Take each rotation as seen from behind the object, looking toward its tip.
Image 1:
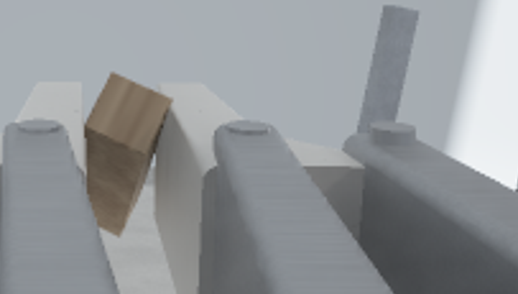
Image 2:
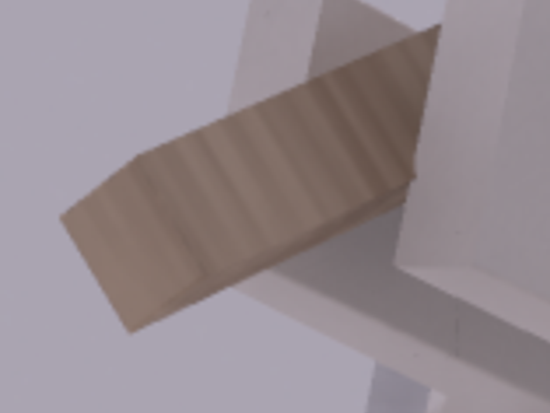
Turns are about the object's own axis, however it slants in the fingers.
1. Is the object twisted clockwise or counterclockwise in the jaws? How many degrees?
25.8 degrees clockwise
